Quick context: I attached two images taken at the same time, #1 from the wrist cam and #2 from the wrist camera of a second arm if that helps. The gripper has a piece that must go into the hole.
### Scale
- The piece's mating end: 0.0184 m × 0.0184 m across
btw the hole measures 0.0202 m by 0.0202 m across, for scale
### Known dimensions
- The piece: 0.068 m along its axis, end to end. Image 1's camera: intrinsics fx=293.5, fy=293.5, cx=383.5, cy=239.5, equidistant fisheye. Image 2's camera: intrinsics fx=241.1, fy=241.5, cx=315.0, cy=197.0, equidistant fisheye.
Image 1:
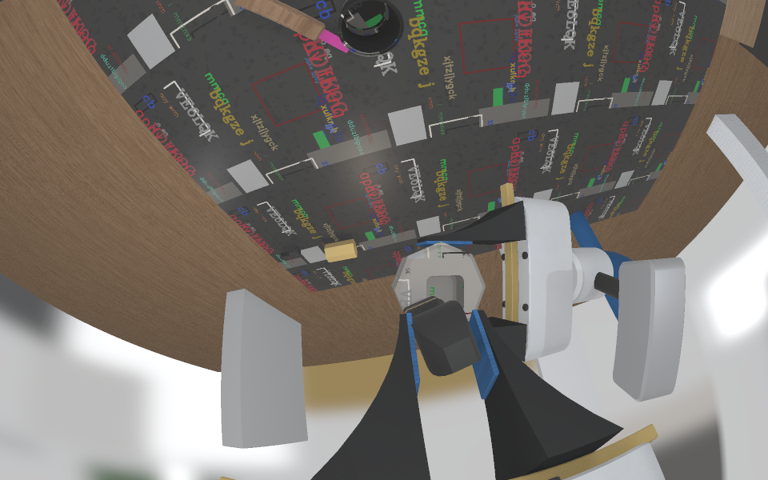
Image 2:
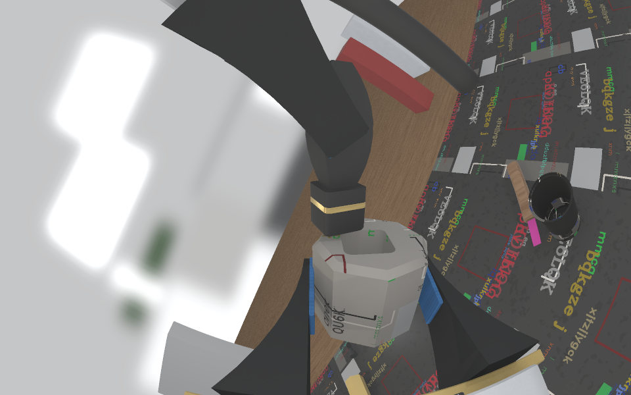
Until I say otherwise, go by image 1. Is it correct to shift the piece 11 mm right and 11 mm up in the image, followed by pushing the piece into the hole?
Not yet. Twist the piece 21.5° clockwise, as seen from its tail end. Then make that move, and guide it straight in.
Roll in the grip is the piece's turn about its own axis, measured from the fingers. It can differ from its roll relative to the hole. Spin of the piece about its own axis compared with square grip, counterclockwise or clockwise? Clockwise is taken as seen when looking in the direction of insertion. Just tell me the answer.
counterclockwise
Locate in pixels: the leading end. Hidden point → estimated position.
[425, 317]
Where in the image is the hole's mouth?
[445, 294]
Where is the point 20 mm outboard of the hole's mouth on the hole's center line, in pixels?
[455, 298]
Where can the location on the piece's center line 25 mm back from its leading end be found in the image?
[434, 327]
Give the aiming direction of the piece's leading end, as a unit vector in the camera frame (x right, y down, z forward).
[-0.02, 0.09, 1.00]
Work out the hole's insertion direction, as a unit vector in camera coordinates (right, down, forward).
[-0.02, 0.09, 1.00]
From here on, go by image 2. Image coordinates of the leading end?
[336, 225]
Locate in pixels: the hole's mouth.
[366, 240]
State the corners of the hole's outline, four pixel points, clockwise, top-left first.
[339, 230], [383, 229], [397, 252], [344, 255]
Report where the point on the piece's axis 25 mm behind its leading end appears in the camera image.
[337, 168]
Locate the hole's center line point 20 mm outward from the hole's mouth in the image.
[369, 193]
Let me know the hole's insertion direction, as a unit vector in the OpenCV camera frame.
[0.01, 0.95, 0.31]
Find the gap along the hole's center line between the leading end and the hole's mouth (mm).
2 mm
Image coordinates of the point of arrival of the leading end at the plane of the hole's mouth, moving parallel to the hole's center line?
[336, 229]
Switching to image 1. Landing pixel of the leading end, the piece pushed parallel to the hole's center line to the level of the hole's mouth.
[424, 316]
